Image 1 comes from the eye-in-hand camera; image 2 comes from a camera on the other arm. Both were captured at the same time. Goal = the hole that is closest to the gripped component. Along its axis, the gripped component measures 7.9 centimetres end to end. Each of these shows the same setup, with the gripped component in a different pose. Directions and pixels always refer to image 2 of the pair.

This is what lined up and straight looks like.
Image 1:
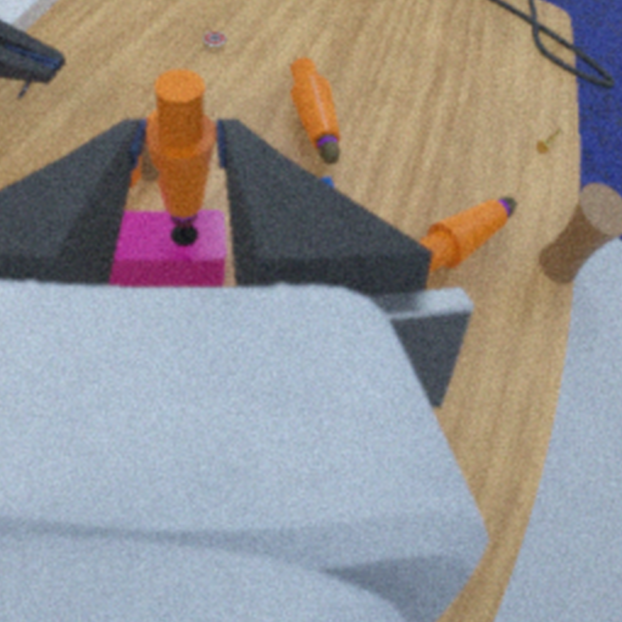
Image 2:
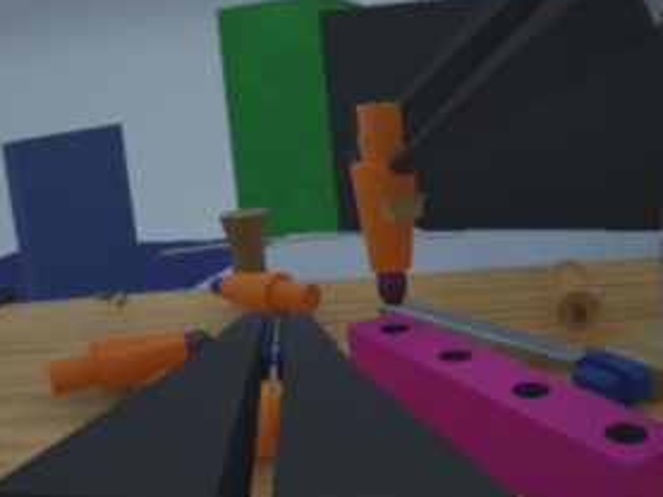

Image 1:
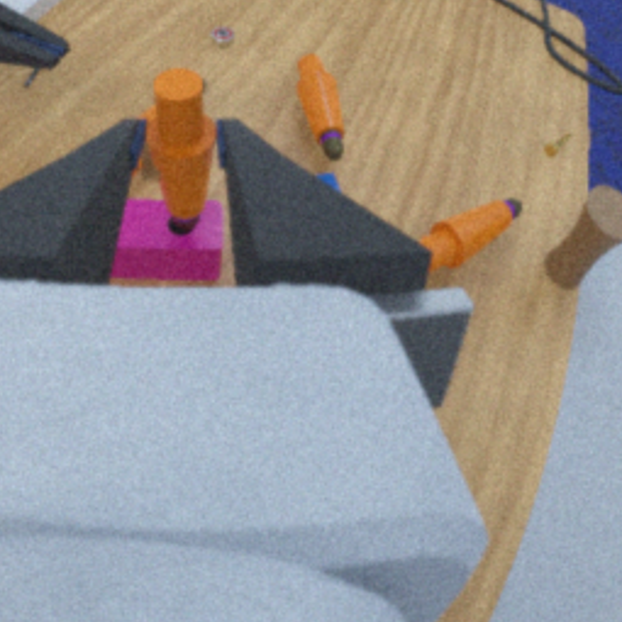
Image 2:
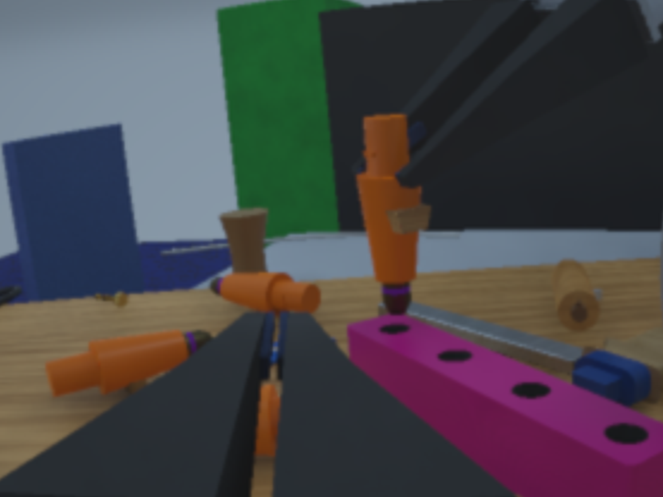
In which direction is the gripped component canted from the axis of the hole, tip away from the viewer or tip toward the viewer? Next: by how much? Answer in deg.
1 deg away
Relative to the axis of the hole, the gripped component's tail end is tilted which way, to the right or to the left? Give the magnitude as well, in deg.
0 deg
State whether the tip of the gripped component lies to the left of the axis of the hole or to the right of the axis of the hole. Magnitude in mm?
1.5 mm right
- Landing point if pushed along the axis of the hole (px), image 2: (398, 325)
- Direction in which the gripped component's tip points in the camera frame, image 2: [0.09, 0.95, 0.31]
